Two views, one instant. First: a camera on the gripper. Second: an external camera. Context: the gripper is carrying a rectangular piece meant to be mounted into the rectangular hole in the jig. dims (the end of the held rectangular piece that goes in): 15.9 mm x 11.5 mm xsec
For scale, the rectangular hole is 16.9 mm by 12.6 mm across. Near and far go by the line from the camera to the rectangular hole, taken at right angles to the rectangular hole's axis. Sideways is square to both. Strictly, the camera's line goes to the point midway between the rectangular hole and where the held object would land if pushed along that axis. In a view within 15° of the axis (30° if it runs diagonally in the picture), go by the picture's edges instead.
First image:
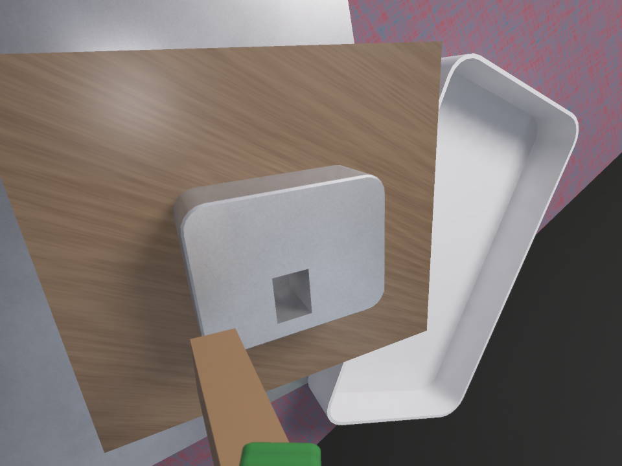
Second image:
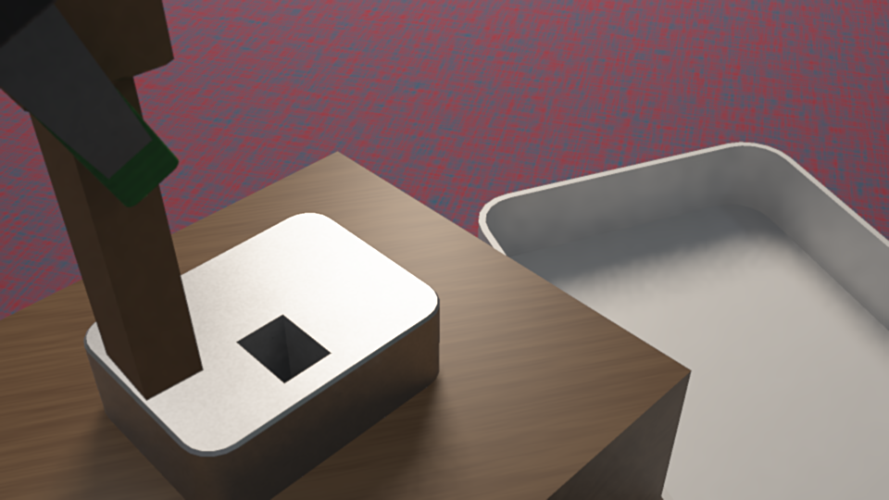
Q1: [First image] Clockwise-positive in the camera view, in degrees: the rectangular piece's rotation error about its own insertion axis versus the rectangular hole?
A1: 4°
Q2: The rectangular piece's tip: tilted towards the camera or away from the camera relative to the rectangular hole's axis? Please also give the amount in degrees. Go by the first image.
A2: away, 2°
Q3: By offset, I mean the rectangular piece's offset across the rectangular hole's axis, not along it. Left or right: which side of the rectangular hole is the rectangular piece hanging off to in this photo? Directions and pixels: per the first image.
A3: left
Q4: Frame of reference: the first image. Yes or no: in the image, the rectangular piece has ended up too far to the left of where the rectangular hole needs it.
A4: Yes
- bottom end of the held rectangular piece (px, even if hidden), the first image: (215, 358)
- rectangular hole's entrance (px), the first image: (292, 296)
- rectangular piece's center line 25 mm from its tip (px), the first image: (238, 427)
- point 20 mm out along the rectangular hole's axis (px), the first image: (319, 328)
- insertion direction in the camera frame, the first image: [-0.41, -0.31, 0.86]
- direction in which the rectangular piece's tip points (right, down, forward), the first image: [-0.41, -0.27, 0.87]
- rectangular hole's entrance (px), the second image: (283, 347)
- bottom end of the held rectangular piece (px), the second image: (155, 364)
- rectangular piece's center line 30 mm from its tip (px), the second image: (118, 235)
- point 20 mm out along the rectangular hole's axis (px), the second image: (273, 276)
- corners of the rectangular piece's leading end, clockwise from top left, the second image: (112, 357), (161, 332), (199, 372), (148, 399)
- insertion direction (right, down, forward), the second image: [-0.01, 0.77, 0.63]
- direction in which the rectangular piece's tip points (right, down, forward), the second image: [0.02, 0.79, 0.61]
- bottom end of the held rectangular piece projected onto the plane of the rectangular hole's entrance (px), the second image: (170, 423)
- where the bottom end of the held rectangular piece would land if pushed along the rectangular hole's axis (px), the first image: (205, 326)
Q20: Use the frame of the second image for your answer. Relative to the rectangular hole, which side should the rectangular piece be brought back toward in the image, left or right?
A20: Right
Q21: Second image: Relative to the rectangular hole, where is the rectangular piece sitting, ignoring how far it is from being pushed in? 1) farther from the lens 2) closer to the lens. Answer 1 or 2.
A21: 2
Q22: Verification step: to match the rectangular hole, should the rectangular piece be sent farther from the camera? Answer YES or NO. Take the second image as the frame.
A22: YES
